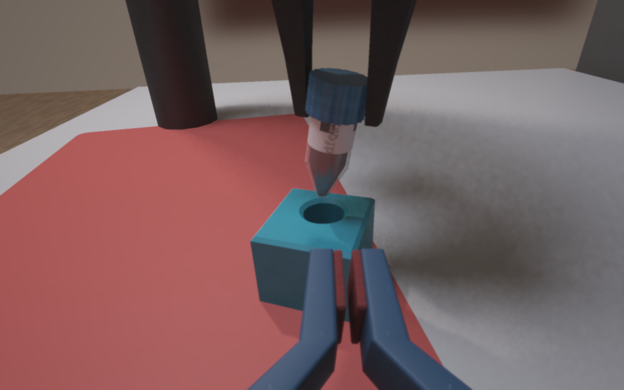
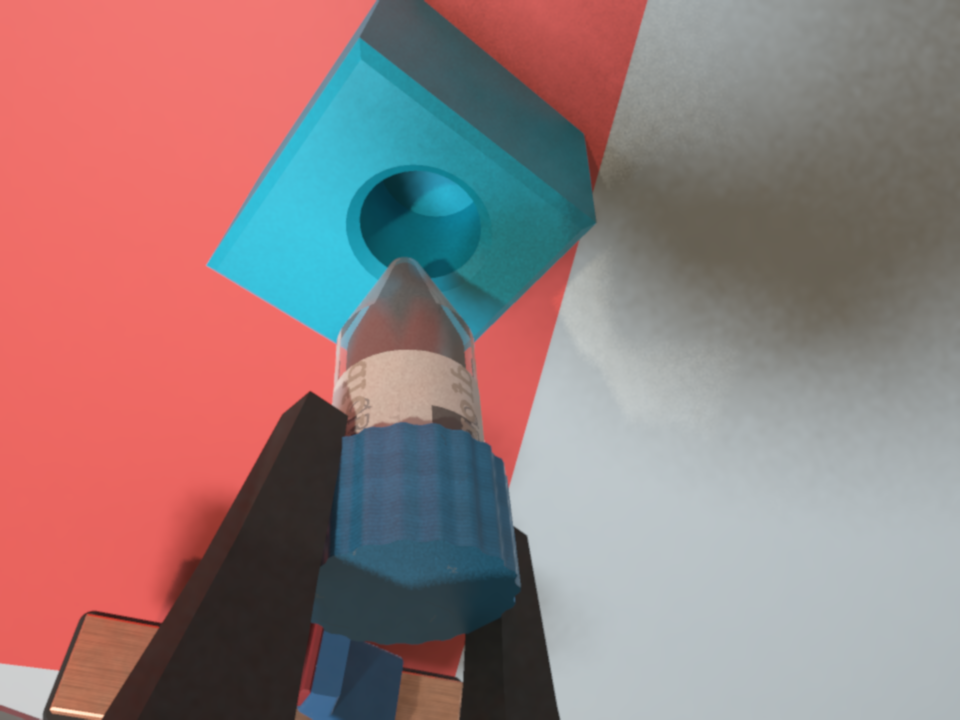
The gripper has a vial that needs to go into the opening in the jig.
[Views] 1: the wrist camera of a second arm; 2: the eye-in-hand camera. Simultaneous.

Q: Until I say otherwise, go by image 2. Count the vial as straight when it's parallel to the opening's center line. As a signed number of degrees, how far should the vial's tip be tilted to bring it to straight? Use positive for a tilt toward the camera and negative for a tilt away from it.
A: -6°

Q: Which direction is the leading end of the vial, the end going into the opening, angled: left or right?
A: left

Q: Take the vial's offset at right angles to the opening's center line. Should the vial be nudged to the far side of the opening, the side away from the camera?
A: No

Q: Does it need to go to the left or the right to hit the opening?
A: right

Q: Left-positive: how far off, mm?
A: 1 mm
